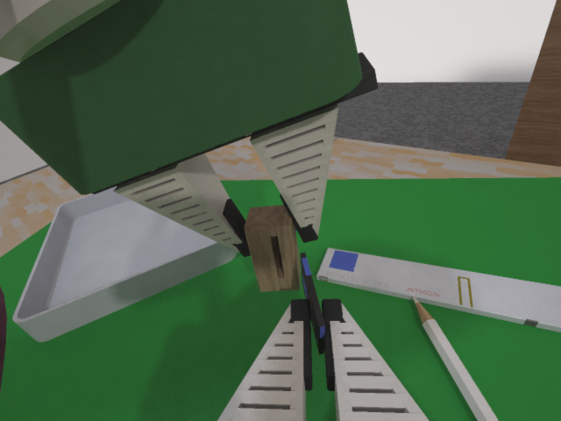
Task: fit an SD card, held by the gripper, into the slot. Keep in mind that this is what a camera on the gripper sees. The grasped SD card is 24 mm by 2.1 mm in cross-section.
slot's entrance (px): (277, 258)
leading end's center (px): (303, 269)
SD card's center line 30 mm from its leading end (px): (320, 335)
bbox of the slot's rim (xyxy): [270, 236, 284, 278]
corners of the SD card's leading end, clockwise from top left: (300, 252), (305, 251), (306, 284), (302, 284)
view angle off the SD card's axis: 55°
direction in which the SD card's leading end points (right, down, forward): [-0.14, -0.66, 0.73]
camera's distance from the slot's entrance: 12.7 cm
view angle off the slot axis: 43°
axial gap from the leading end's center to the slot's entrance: 2 mm
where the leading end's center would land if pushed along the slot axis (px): (303, 265)
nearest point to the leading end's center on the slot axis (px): (277, 261)

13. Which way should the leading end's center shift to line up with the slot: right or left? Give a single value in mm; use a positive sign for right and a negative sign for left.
-12

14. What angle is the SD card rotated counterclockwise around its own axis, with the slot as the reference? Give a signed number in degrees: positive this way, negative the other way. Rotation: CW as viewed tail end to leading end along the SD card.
-2

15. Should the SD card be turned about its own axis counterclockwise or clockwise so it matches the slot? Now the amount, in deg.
counterclockwise, 2°

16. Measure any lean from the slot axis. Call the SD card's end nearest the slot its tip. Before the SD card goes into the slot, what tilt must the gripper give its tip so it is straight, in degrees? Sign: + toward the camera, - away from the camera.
-8°

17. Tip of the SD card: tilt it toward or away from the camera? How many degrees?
Away, 8°

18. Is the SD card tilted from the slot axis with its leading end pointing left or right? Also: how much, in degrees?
left, 12°

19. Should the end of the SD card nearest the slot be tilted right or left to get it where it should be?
right

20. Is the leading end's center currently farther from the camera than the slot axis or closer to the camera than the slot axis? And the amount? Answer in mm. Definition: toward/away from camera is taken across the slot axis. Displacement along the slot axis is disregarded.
farther, 4 mm

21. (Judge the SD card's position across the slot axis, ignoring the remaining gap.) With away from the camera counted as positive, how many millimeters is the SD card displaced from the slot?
4 mm
